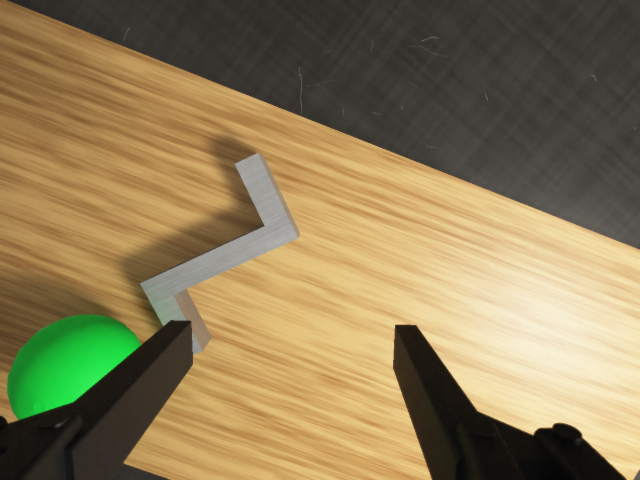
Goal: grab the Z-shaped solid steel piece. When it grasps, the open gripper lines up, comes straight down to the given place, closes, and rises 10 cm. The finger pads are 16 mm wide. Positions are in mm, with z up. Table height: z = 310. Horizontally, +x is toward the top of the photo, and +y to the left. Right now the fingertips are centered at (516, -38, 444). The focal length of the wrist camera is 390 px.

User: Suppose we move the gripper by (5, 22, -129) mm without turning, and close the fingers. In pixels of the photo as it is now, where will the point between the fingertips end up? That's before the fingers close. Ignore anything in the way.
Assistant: (275, 252)

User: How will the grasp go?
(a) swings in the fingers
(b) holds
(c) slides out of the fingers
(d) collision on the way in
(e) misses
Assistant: d

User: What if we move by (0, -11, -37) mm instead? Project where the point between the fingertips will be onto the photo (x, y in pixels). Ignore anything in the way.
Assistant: (325, 307)

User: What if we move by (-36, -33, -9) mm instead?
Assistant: (387, 428)
